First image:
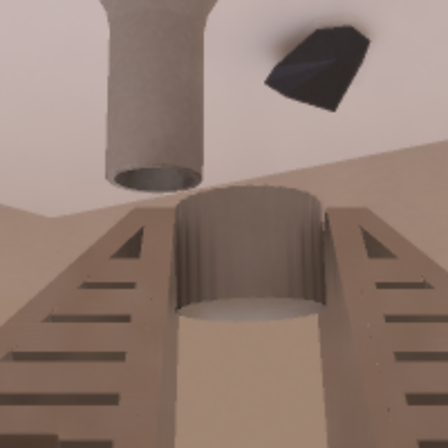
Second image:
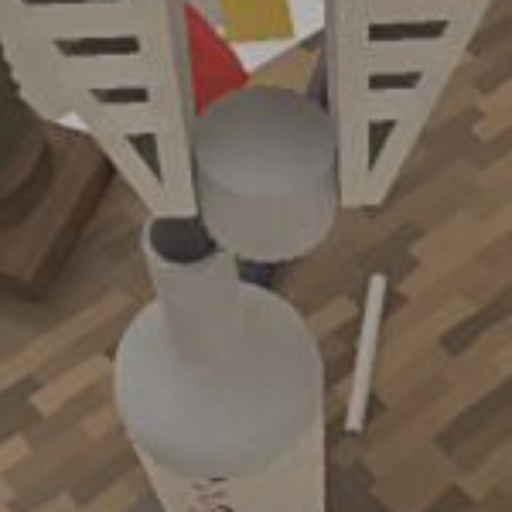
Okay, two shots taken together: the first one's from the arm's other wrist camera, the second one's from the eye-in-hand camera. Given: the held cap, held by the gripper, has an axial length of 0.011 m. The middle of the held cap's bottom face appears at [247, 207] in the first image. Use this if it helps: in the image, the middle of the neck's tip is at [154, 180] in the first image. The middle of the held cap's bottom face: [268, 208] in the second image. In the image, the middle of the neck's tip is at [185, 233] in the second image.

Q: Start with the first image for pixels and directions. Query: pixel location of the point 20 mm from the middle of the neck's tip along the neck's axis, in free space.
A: [151, 361]
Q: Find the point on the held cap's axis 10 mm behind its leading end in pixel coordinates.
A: [250, 297]
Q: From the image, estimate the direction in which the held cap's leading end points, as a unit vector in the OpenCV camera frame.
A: [-0.02, -0.97, 0.24]
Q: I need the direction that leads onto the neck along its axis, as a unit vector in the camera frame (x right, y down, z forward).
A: [0.00, -0.98, 0.21]
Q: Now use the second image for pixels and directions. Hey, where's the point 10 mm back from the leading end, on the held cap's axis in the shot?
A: [265, 148]
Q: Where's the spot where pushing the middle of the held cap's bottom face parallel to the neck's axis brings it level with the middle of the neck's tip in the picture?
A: [270, 225]
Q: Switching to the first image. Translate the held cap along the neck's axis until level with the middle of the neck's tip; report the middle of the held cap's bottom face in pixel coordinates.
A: [247, 179]
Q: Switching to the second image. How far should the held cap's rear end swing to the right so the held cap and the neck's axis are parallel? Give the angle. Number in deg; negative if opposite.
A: -1
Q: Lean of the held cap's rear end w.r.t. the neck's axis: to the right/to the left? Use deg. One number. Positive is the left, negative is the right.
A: -1
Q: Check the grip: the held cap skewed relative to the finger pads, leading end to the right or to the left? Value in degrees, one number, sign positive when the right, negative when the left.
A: -1
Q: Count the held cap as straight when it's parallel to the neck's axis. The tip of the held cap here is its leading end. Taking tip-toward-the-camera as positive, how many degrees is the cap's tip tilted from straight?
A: 2 degrees
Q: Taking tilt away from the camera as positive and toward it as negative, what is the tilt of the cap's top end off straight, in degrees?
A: +2°
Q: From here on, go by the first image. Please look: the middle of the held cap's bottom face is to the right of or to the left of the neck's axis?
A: right
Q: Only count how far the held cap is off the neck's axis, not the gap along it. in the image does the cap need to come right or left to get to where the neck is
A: left
